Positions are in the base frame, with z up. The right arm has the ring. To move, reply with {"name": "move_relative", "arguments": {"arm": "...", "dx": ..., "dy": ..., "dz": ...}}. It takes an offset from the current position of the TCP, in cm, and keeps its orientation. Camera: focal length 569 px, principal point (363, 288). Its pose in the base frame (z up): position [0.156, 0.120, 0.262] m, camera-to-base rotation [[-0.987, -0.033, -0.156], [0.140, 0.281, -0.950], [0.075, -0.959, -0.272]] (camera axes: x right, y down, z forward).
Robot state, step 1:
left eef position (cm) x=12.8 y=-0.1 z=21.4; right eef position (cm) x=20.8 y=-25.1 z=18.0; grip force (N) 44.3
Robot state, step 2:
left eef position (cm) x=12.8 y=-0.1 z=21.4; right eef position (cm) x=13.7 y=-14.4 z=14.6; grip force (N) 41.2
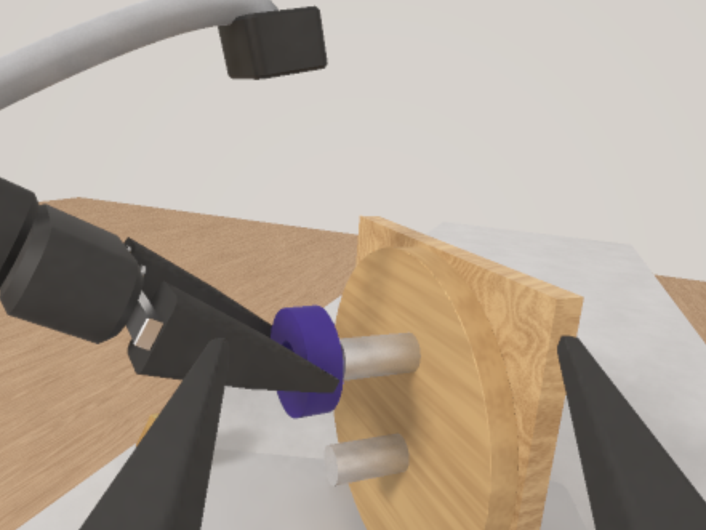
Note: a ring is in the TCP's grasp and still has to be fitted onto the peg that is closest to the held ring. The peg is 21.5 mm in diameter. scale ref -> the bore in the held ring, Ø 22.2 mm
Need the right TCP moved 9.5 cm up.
{"name": "move_relative", "arguments": {"arm": "right", "dx": 0.0, "dy": 0.0, "dz": 9.5}}
